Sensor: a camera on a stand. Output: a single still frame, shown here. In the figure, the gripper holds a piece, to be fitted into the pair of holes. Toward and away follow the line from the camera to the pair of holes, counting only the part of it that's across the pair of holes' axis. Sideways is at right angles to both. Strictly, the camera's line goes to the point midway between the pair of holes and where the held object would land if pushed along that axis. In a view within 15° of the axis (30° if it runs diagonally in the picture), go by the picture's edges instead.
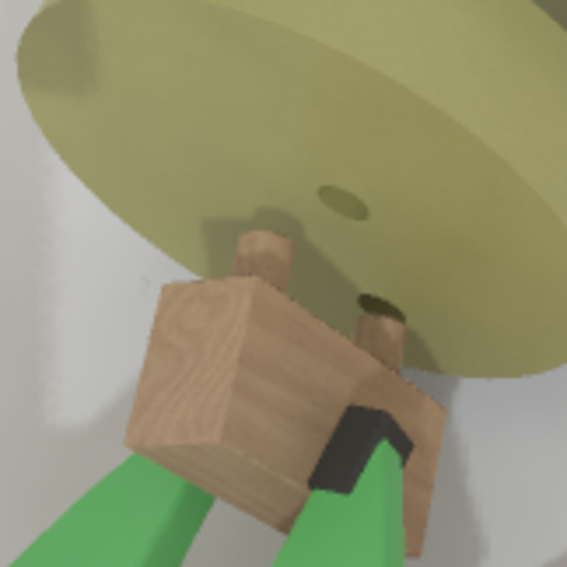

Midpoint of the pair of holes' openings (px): [363, 258]
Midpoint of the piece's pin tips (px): [326, 282]
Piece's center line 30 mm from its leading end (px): [289, 458]
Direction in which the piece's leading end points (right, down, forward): [0.11, -0.90, 0.43]
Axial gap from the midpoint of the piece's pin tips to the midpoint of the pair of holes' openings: 4 mm
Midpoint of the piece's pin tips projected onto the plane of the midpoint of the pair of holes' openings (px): [338, 261]
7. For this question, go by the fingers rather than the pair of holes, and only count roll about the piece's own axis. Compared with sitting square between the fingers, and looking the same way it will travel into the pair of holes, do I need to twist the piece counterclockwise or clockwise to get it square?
clockwise
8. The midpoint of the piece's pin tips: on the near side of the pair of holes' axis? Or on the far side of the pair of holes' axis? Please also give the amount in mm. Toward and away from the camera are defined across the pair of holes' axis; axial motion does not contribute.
Far side, 5 mm
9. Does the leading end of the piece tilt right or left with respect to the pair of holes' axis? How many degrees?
Left, 15 degrees
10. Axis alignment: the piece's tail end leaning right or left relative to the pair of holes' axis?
Right
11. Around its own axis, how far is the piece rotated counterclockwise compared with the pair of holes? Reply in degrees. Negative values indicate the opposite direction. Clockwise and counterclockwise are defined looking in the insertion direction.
+20
